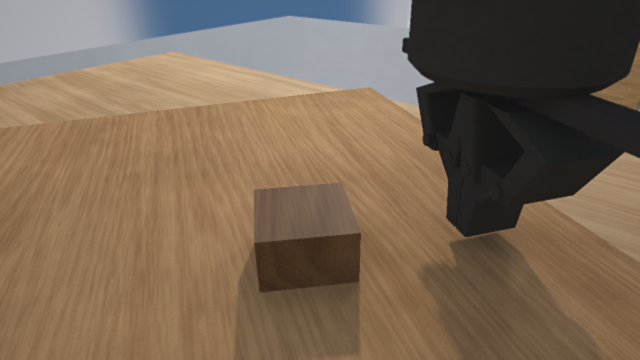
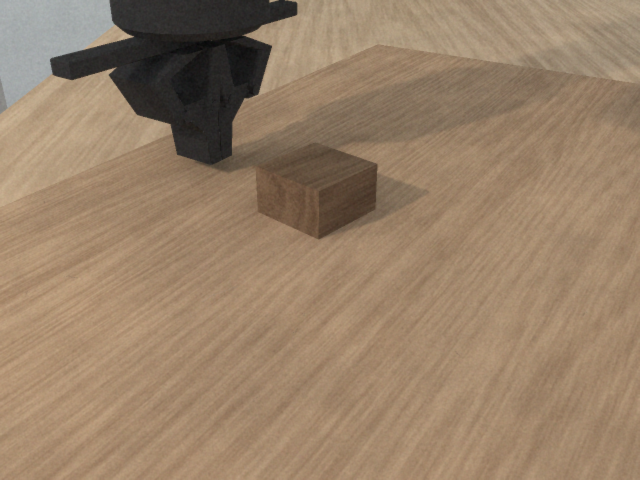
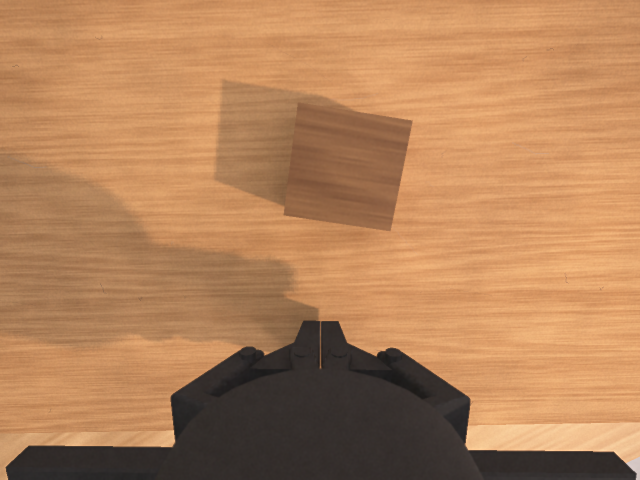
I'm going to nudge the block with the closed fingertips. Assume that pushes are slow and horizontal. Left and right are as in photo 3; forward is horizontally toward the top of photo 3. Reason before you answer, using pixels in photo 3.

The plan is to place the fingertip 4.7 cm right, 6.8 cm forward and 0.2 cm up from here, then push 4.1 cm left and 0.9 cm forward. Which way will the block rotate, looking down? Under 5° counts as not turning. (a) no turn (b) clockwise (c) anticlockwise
Center of mass: (343, 169)
Path: (469, 152) to (339, 122)
Looking along the push, its line passes 1.4 cm right of the center of mass.
Pushing on the right turns it counterclockwise.
Answer: c
